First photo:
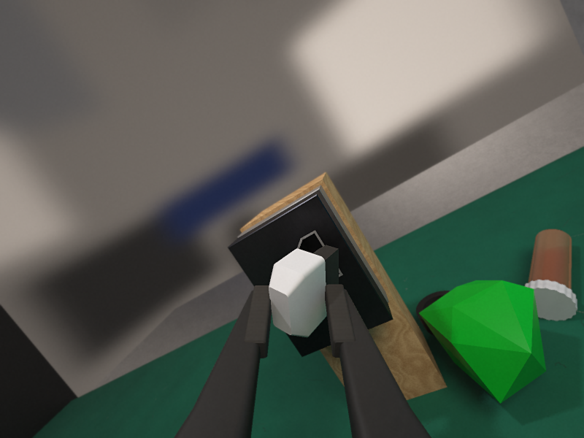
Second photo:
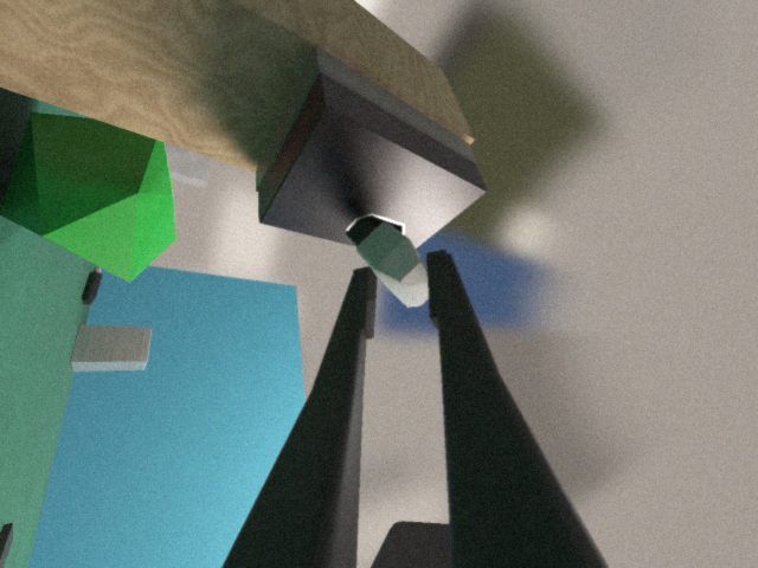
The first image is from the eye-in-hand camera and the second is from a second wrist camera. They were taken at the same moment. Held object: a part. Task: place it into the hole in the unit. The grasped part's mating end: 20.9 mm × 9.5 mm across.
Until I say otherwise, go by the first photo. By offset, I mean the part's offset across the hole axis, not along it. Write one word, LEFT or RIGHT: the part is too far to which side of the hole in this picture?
RIGHT

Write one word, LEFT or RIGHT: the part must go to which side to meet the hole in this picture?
LEFT

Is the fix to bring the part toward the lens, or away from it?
Toward the lens, 0.9 mm.

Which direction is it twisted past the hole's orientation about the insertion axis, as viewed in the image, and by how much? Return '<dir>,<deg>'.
clockwise,32.2

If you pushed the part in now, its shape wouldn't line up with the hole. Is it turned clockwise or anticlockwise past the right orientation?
It's turned clockwise past it.

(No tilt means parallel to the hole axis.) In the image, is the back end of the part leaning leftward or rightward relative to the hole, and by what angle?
Leftward, 28.4°

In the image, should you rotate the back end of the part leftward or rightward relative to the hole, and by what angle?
Rightward, 28.4°

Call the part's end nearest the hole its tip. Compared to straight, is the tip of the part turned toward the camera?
Yes

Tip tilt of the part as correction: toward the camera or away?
As correction, the tip should be tilted 14.0° away from the camera.

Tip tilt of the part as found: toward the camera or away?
As found, the tip is tilted 14.0° toward the camera.
